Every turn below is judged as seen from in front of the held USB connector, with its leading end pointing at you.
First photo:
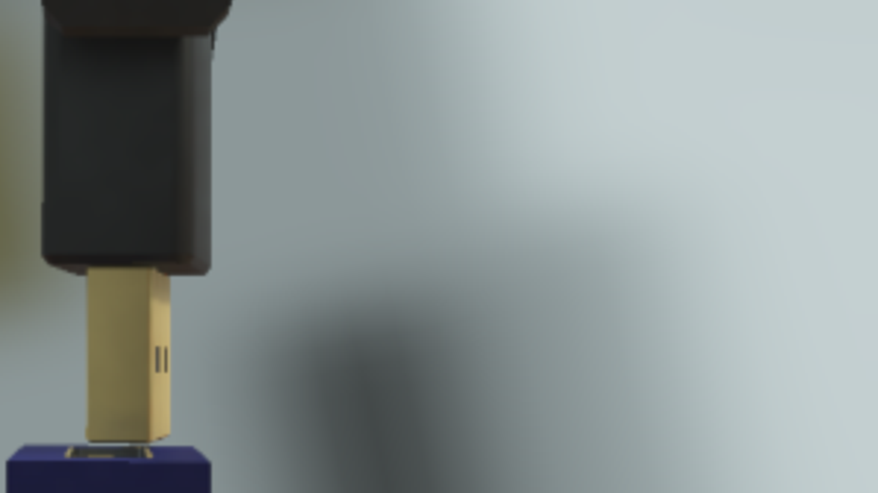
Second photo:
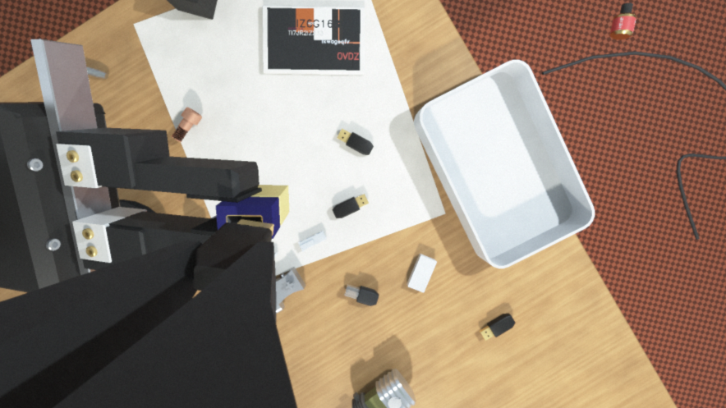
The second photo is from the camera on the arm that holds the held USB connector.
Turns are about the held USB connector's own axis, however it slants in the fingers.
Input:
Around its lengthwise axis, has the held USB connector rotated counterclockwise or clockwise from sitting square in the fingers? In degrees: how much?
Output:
Counterclockwise, 8 deg
